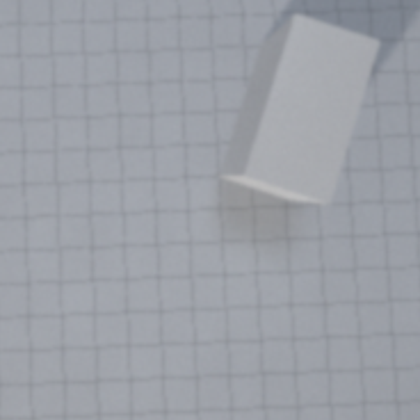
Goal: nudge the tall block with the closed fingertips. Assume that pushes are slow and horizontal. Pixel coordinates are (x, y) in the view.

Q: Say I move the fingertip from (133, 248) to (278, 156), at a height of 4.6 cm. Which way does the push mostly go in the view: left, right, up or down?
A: right

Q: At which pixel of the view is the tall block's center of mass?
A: (291, 115)

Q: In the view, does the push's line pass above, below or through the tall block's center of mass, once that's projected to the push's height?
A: Below it

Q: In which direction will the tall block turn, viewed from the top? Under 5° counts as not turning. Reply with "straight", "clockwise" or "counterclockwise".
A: counterclockwise
